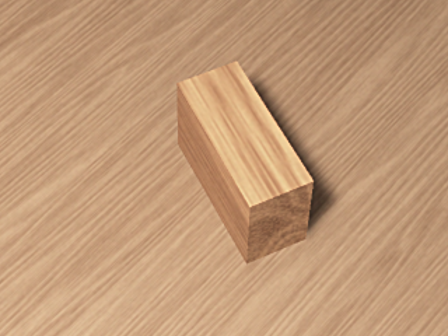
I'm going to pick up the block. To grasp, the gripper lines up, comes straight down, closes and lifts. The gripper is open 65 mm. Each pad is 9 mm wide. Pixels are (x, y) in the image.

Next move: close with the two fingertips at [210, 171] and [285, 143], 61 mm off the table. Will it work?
Yes.
